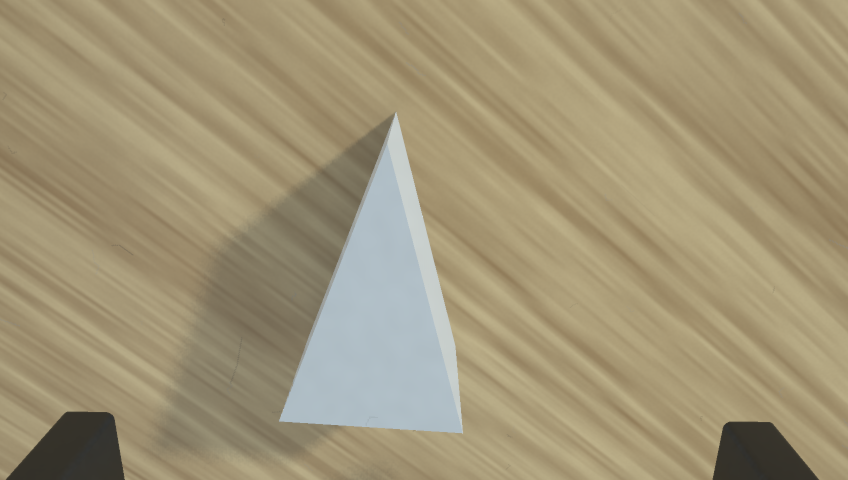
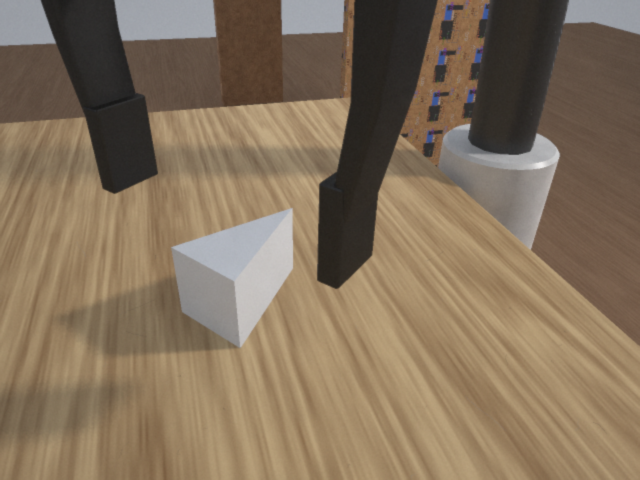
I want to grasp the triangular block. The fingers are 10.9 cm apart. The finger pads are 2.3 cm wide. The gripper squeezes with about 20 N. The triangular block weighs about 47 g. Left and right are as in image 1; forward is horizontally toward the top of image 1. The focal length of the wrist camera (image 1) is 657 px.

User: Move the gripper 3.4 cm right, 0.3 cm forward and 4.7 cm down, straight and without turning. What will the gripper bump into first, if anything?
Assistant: The triangular block

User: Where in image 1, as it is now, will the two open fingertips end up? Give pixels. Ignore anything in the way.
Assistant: [338, 338] and [772, 345]
